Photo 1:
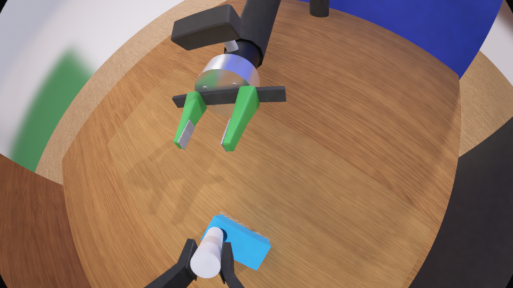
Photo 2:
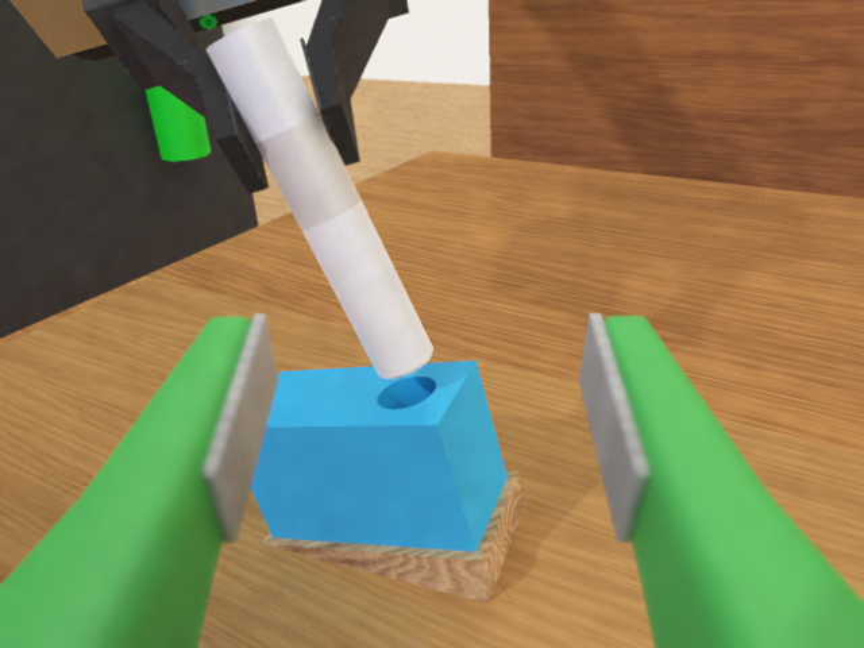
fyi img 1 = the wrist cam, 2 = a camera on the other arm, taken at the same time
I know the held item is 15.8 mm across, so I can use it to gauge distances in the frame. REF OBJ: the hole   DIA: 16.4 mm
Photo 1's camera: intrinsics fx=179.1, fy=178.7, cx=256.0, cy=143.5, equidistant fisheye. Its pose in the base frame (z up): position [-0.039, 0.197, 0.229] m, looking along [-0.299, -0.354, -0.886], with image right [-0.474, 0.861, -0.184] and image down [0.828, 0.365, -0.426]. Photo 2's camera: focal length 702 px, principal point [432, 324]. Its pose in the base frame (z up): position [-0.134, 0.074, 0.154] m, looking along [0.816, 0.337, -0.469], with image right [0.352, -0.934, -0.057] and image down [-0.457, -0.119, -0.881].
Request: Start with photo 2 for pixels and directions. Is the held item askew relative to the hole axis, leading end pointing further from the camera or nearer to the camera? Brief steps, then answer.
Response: If it were straight, the held item would be seen about 65° from end-on
It's seen about 68° from end-on
Its back end leans 68 - 65 = 3° further from the camera, so its leading end points nearer to the camera
Answer: Nearer

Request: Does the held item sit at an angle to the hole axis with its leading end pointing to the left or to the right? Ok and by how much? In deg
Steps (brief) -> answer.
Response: Leading end at [406, 363]
50 mm back along its center line: [317, 186]
If it were straight, that would be at [348, 176]
The difference has a component of 32.8 px to the left
At about 4.32 px/mm, that's 32.8 / 4.32 = 7.6 mm
Its back end leans asin(7.6 / 50) = 9° that way, so its leading end points to the right
Answer: 9° right

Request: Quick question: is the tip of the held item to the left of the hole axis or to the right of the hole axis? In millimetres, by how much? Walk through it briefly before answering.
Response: Leading end at [406, 363], hole at [406, 392]
Gap along the axis ≈ 9.3 mm
Pushed straight in, it lands at [416, 394]
Its miss has a component of 8.9 px to the right
Scale that way ≈ 3.78 px/mm
Offset = 8.9 / 3.78 = 2.4 mm
Answer: 2.4 mm right
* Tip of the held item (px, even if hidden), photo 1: [215, 234]
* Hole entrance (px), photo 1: [219, 235]
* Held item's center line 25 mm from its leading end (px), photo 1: [213, 240]
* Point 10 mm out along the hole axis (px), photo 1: [217, 237]
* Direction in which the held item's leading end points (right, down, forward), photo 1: [-0.16, 0.30, 0.94]
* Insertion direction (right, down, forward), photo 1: [-0.01, 0.34, 0.94]
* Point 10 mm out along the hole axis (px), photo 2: [396, 359]
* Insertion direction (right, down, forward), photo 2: [0.26, 0.89, 0.39]
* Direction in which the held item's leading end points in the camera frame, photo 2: [0.41, 0.84, 0.35]
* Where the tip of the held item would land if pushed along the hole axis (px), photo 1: [217, 233]

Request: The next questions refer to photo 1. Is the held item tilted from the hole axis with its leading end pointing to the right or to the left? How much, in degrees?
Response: 9° left

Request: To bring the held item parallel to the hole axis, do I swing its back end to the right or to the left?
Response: Left
